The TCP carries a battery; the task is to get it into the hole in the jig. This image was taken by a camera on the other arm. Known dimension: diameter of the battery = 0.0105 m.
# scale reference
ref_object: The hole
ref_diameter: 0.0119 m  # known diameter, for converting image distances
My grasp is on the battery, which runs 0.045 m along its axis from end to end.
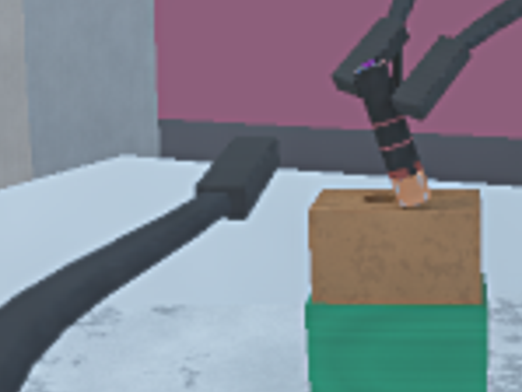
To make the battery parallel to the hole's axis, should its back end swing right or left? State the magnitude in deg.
18° right
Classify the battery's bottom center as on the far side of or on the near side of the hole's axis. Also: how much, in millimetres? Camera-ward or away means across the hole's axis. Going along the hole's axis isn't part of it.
Unclear from this view: somewhere between 18 mm to the near side and 2 mm to the far side. A closer look or another angle would help.
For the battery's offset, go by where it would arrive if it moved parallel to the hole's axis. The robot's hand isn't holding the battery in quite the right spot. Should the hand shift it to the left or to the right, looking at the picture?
It should shift it to the left.
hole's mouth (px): (380, 198)
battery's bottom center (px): (415, 201)
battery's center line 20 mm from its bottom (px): (394, 140)
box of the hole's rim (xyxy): [361, 194, 398, 203]
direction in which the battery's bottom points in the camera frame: [0.31, 0.94, 0.16]
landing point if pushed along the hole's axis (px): (416, 206)
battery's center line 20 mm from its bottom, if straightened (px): (415, 137)
